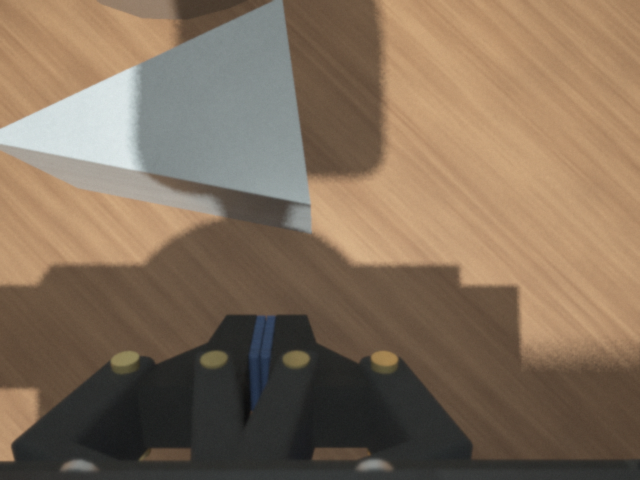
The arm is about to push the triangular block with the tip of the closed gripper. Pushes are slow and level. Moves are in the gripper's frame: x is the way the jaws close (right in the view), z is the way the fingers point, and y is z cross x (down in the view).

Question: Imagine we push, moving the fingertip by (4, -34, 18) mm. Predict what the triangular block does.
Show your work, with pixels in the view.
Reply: The push goes from (267, 341) to (286, 166).
In the view, it goes mostly up.
The center of mass is at (212, 145). Projected to the push's height, it's at (209, 140).
The push's line passes right of the center of mass.
Pushing up, right of the center of mass, turns it counterclockwise.
Answer: It slides, and turns counterclockwise by about 25° (seen from above).
